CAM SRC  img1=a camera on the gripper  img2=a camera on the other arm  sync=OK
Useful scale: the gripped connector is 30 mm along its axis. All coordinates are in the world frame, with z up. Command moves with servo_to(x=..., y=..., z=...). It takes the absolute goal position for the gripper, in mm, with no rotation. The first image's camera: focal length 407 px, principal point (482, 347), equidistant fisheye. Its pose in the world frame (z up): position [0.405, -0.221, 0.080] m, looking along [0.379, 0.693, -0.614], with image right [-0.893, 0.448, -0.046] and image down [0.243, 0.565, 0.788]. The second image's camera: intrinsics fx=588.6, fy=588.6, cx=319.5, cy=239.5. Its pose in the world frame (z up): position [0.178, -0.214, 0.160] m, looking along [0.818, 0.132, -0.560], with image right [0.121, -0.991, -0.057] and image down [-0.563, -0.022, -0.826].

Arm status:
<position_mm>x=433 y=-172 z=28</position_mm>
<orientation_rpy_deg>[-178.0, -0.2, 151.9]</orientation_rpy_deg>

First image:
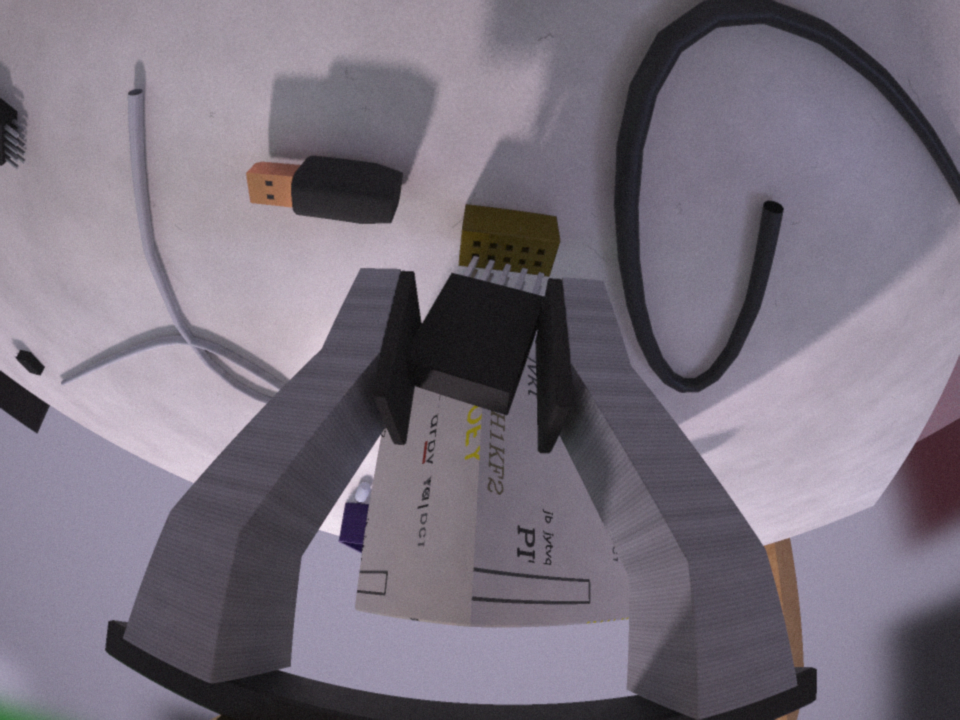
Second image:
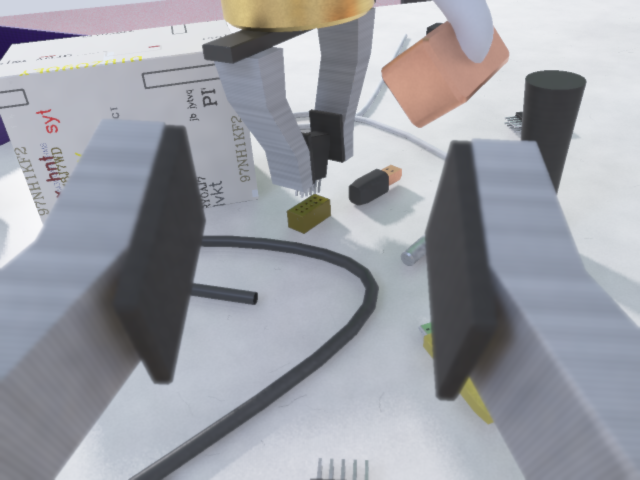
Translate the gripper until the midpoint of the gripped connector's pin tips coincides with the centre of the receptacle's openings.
servo_to(x=433, y=-172, z=22)
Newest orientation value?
[-178.0, -0.2, 151.9]
